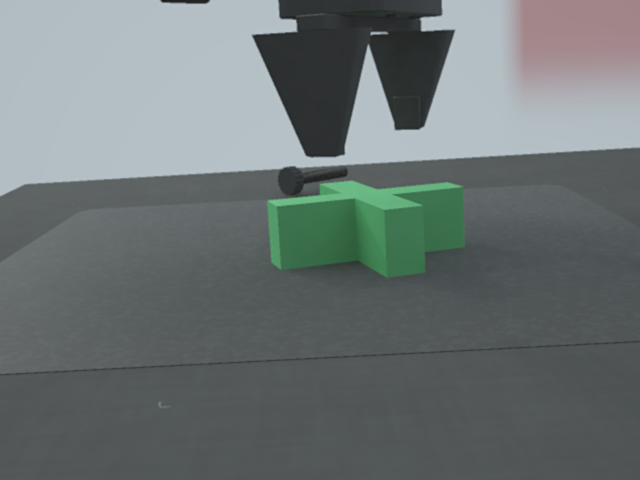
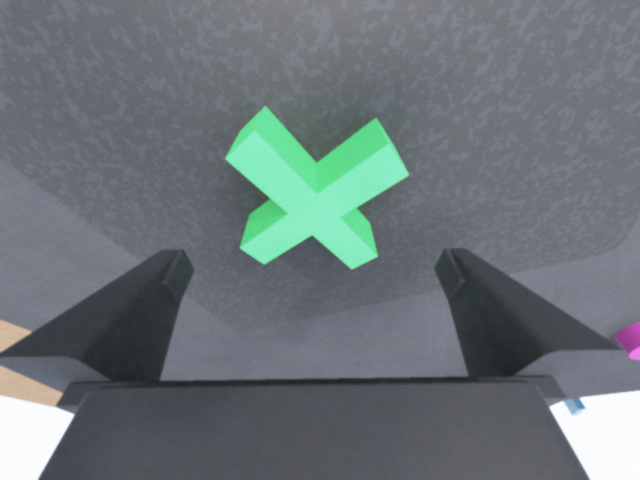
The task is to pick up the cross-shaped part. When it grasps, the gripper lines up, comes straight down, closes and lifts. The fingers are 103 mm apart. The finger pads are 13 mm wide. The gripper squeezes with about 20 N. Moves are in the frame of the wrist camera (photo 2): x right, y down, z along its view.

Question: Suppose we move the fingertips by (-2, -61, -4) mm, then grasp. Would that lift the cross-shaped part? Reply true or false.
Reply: false
